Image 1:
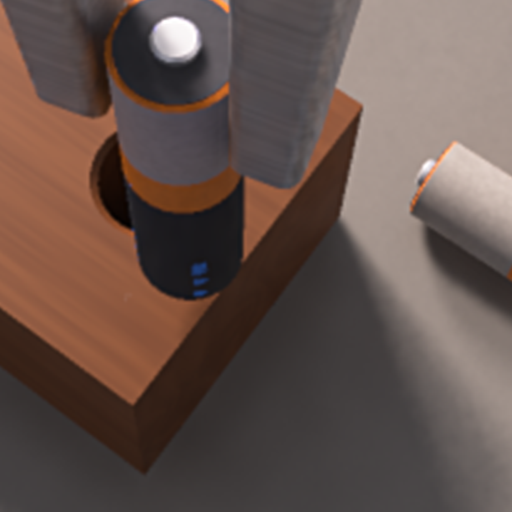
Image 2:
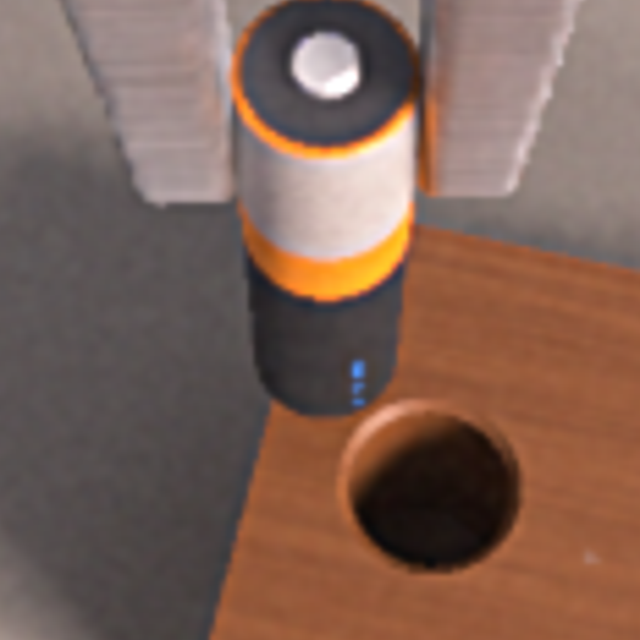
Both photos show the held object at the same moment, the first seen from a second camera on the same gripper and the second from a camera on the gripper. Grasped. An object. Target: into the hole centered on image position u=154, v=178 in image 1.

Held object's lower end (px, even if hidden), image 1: [190, 250]
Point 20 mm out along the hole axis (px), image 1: [147, 97]
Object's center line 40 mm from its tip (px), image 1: [177, 70]
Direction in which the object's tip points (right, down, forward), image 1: [0.04, 0.42, 0.91]
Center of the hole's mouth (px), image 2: [429, 485]
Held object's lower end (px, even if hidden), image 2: [325, 353]
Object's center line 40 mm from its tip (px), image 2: [325, 103]
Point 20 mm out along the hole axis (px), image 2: [438, 396]
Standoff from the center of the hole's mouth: 6.6 mm
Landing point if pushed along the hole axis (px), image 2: [326, 383]
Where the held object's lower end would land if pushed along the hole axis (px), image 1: [191, 272]
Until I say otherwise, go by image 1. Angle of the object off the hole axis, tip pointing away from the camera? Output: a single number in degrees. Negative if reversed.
-0.1
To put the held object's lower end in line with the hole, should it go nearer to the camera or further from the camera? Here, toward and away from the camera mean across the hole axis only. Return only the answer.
Further
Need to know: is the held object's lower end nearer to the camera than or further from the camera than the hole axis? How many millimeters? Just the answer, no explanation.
Nearer, 10.6 mm
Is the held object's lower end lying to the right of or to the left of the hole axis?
Right
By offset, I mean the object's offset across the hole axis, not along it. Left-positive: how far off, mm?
-3.2 mm
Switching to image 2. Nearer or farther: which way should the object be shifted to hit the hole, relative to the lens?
Nearer
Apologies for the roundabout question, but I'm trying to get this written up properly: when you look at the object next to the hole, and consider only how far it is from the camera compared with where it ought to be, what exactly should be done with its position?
Move it closer to the camera
